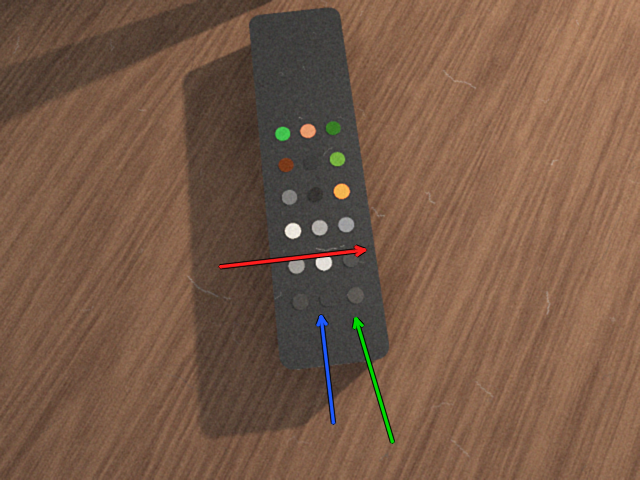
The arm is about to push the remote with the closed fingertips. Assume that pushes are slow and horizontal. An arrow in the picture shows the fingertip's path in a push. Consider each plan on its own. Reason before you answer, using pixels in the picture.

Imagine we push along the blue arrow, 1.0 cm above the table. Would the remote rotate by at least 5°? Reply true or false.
Center of mass: (313, 177)
Path: (333, 422) to (321, 316)
Looking along the push, its line passes 0.4 cm left of the center of mass.
That leaves almost no lever to turn it.
Answer: false

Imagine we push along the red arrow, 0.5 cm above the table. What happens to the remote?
Center of mass: (313, 177)
Path: (220, 266) to (364, 250)
Looking along the push, its line passes 3.7 cm right of the center of mass.
Pushing on the right turns it counterclockwise.
Answer: It slides, and turns counterclockwise by about 30° (seen from above).
